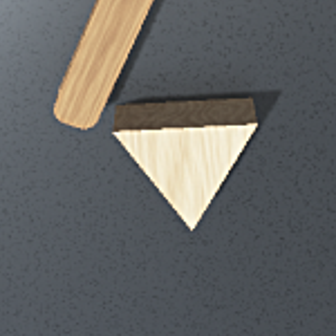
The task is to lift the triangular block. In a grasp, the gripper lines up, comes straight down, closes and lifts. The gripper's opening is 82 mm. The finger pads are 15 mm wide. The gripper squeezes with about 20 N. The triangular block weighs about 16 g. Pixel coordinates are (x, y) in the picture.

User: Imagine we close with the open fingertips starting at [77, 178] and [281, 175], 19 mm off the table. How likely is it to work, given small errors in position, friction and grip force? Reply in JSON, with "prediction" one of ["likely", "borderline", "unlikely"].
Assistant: {"prediction": "unlikely"}
